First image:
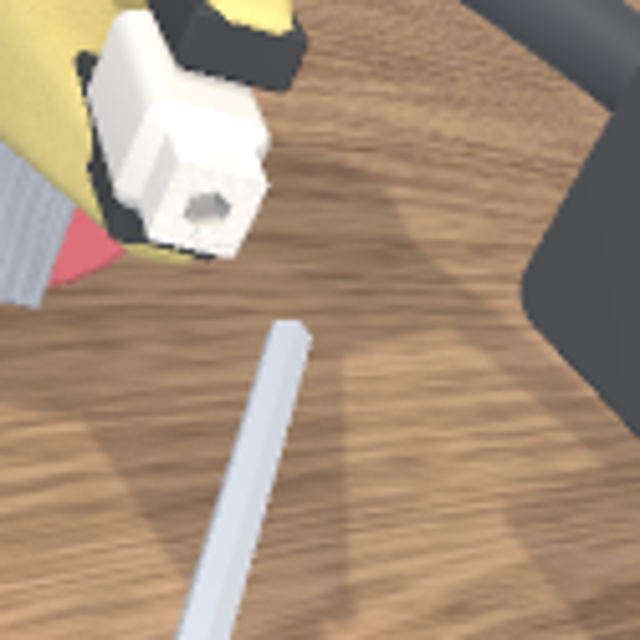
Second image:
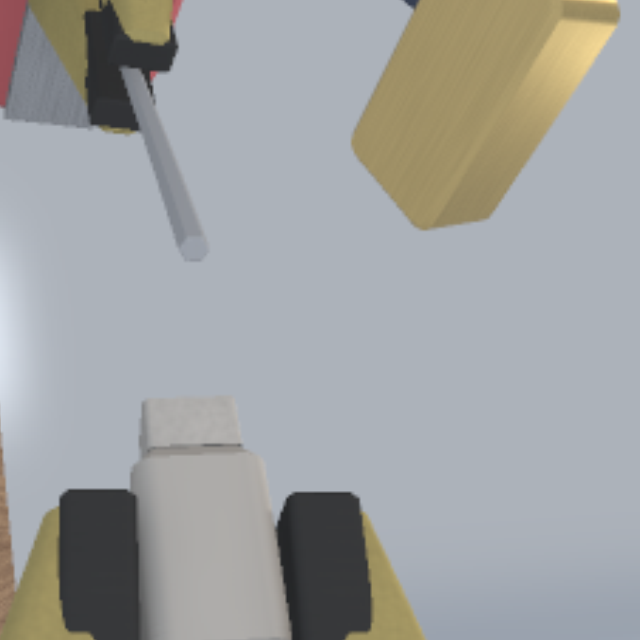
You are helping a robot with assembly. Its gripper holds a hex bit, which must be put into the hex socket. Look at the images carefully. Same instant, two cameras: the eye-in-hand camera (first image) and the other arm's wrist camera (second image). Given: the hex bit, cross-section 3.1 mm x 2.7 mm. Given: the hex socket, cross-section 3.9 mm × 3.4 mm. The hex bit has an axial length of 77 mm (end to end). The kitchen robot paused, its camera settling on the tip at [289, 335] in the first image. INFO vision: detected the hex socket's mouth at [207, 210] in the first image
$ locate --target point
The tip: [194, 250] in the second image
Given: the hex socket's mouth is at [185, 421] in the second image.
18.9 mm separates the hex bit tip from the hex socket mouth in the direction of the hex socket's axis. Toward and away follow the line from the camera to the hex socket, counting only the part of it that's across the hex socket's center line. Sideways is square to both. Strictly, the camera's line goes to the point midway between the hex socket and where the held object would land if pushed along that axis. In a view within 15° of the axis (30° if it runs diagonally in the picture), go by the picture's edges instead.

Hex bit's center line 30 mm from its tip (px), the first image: [213, 600]
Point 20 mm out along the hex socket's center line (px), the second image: [161, 251]
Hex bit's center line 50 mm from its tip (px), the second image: [141, 100]
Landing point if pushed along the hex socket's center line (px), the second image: [221, 411]
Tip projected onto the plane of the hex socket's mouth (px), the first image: [237, 184]
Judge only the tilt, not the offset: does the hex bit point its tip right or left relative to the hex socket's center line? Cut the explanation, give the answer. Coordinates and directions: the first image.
Right
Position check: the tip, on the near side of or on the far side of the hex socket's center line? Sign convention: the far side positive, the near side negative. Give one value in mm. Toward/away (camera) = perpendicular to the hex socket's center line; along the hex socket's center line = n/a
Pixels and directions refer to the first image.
-1.7
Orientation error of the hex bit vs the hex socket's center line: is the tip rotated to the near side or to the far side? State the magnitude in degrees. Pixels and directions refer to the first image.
Far side, 13°
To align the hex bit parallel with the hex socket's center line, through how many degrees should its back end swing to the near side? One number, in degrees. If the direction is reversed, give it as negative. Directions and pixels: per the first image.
-13
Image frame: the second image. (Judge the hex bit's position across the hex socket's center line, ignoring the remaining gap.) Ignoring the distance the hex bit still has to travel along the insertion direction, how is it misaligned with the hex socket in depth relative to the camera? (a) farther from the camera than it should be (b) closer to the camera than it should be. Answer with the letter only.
b
